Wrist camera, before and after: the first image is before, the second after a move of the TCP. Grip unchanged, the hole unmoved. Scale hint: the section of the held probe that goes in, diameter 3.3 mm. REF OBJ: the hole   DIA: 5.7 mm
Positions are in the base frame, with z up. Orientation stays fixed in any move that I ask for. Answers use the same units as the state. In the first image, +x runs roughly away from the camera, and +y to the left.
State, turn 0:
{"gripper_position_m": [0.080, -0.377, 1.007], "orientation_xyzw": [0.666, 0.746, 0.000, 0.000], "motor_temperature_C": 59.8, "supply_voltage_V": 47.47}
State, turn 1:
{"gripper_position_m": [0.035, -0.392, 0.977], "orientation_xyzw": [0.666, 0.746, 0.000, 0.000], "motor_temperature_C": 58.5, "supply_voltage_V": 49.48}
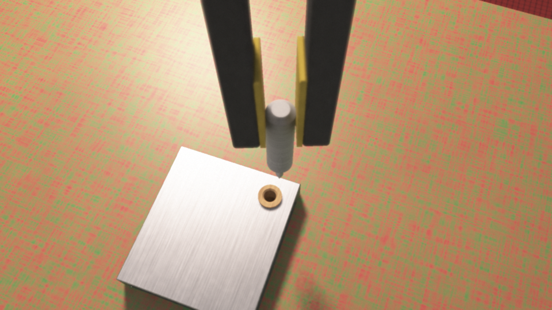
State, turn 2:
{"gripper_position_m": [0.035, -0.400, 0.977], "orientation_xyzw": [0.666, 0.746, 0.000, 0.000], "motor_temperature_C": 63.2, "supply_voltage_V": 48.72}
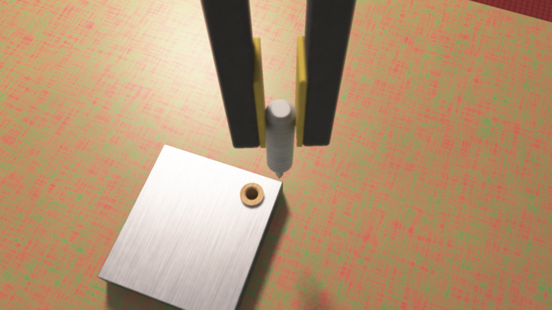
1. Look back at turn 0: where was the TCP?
[0.080, -0.377, 1.007]
